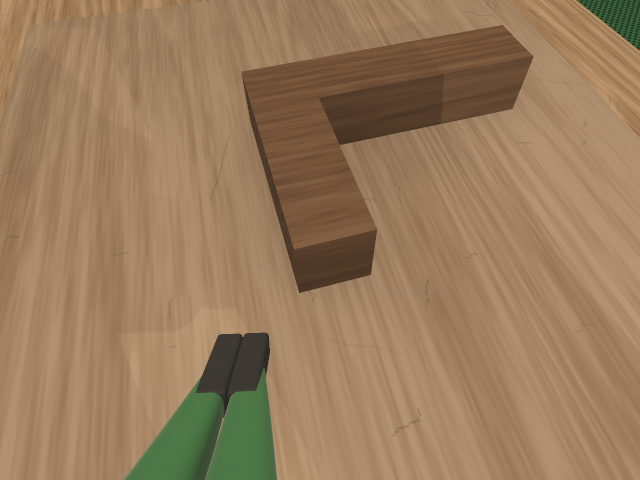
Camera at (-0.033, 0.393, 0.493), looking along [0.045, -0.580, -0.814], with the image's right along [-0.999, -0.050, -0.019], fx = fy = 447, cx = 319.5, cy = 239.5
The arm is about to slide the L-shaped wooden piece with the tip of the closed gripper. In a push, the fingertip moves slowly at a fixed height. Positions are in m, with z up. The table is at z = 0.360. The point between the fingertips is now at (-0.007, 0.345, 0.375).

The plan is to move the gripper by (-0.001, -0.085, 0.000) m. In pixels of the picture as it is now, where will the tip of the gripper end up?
(278, 138)

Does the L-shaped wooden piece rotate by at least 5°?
No

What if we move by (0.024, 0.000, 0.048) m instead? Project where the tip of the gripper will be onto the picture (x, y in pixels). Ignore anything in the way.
(85, 242)
